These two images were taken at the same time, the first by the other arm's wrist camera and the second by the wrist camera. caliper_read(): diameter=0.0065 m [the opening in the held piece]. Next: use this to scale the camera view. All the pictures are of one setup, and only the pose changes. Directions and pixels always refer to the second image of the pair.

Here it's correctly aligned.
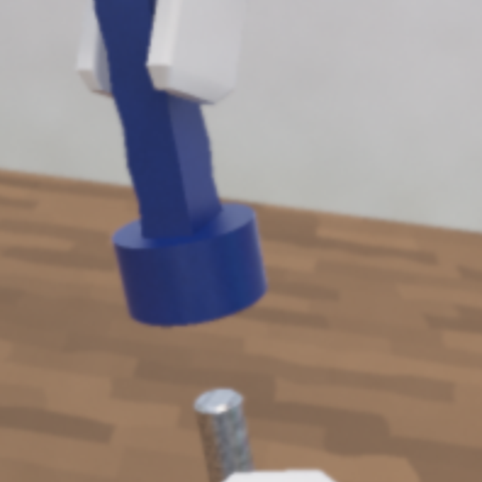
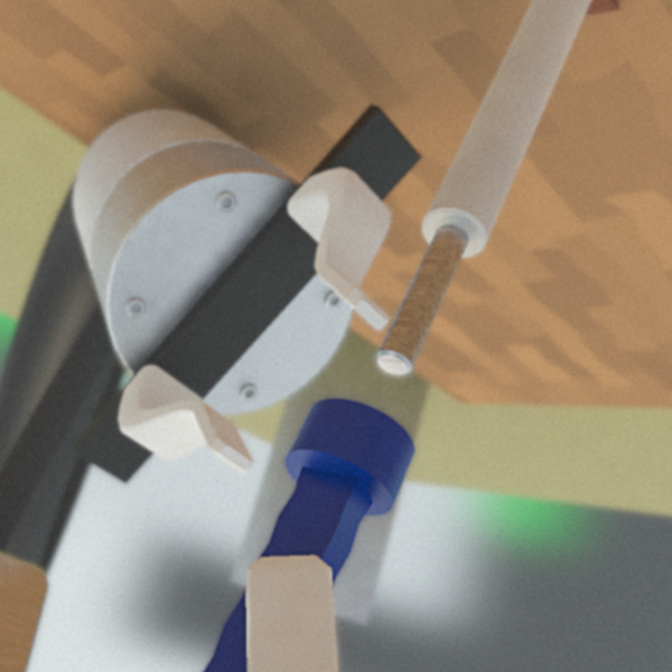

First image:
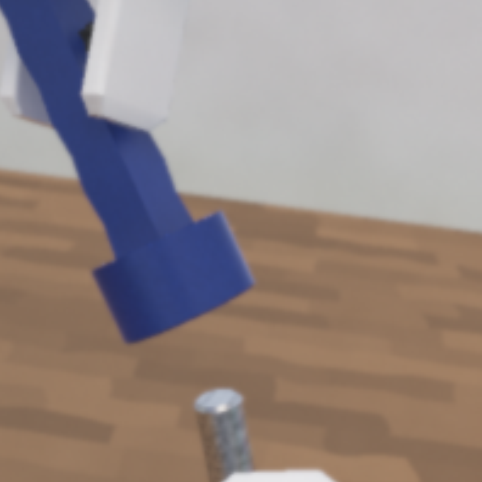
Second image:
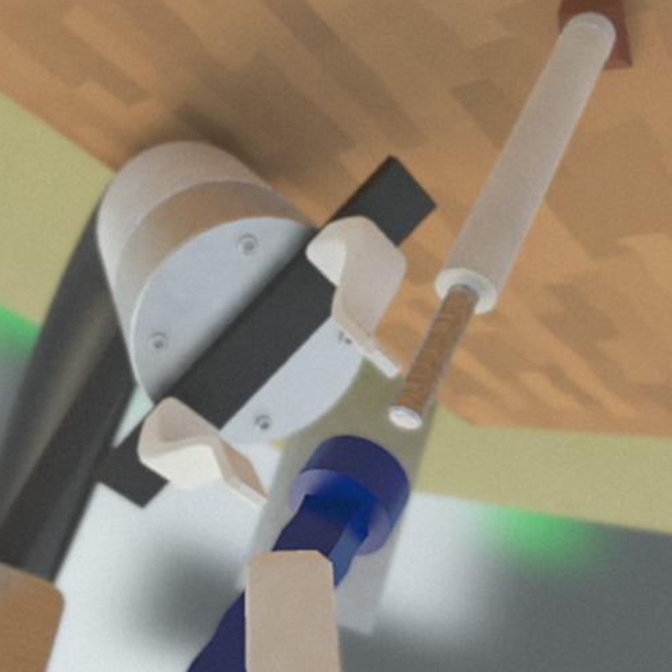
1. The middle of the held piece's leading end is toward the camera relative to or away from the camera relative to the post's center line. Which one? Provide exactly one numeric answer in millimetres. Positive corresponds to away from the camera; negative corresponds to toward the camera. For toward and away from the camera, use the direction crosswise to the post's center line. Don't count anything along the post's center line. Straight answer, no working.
1.3

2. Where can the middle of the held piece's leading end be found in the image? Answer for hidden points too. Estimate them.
[360, 476]

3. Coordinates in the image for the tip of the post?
[403, 420]

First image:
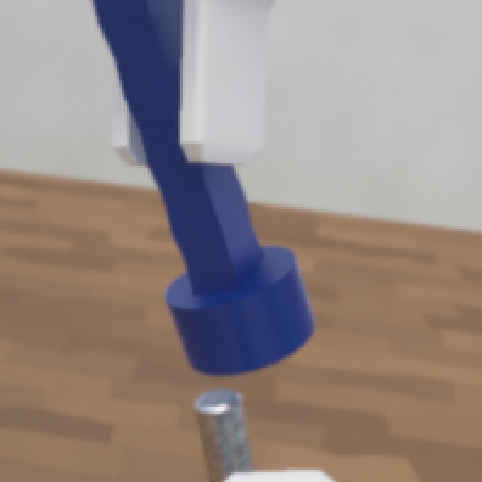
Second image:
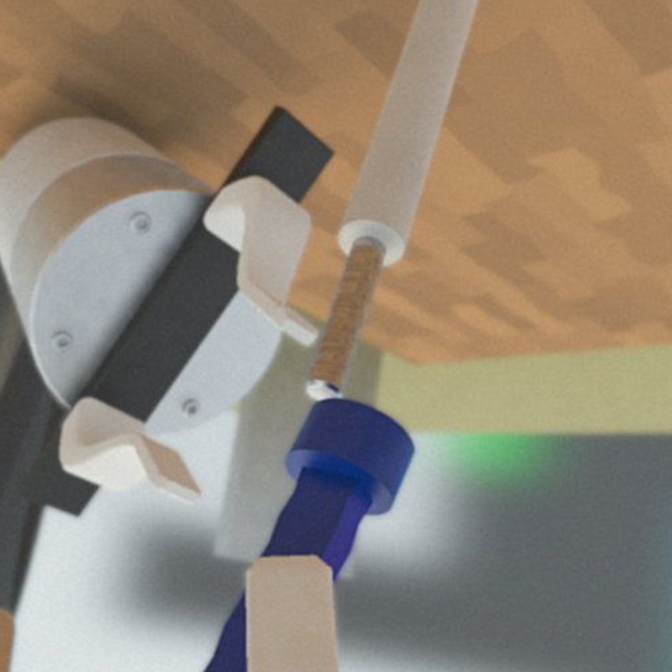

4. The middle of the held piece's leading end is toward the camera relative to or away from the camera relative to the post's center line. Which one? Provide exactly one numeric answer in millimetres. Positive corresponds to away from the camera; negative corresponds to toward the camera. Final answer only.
-0.6

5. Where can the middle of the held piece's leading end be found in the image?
[361, 431]

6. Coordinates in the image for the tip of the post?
[322, 393]

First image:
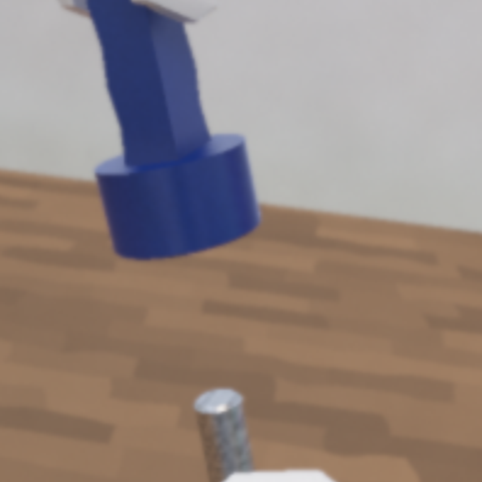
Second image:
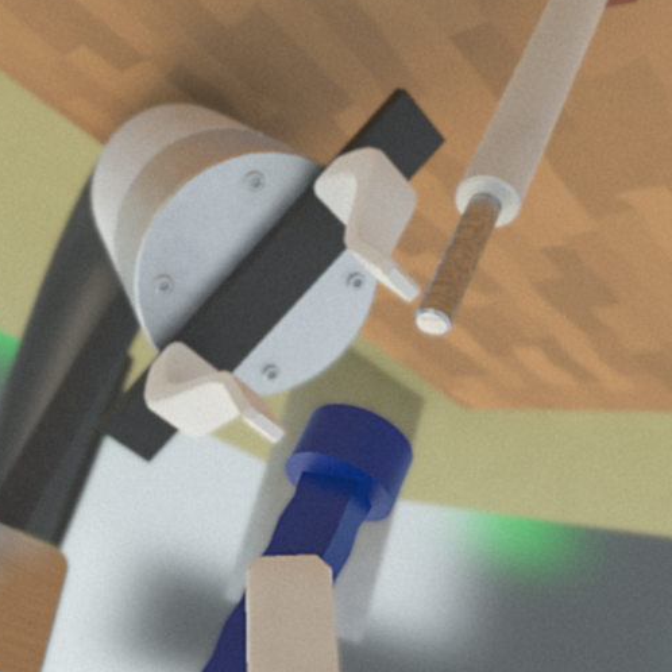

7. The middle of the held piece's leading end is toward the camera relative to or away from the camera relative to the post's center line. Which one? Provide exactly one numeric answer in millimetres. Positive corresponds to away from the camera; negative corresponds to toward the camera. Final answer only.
4.3

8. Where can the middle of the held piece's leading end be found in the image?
[360, 438]

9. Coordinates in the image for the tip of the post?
[431, 324]

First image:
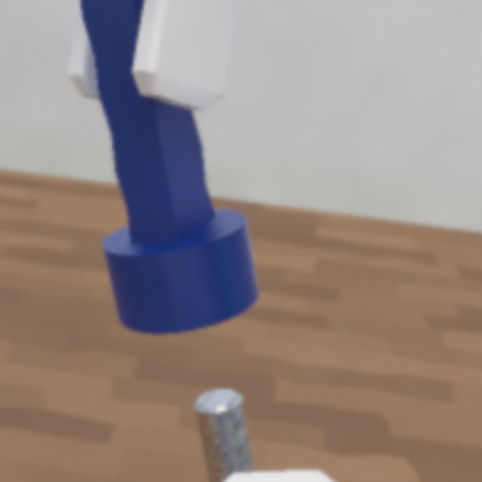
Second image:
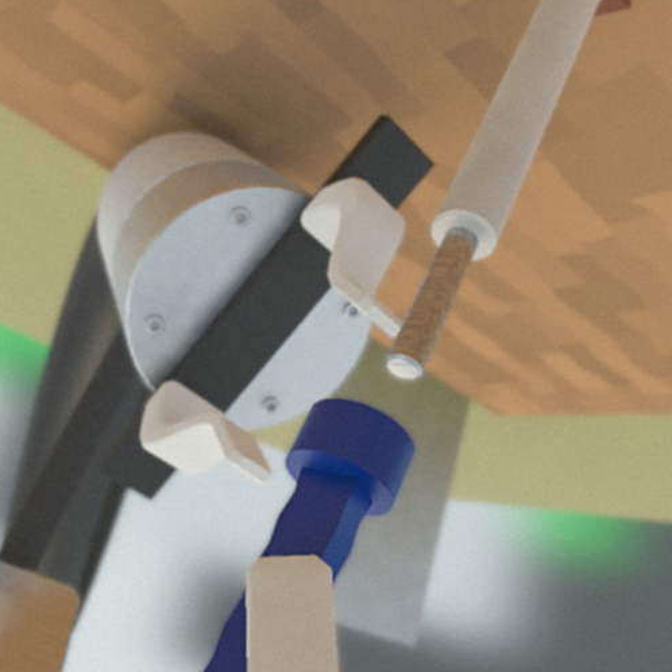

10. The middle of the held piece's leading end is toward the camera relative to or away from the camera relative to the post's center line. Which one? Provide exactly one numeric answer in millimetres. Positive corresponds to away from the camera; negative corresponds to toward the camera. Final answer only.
0.5

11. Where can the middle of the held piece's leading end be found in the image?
[361, 431]

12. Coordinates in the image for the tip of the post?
[402, 369]
